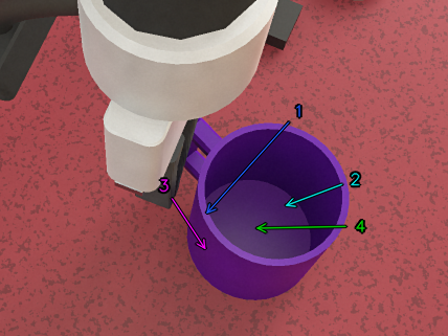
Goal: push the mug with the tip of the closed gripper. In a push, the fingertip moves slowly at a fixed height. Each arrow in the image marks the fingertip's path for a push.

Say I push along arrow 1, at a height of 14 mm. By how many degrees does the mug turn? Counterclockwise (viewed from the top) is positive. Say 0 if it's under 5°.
29
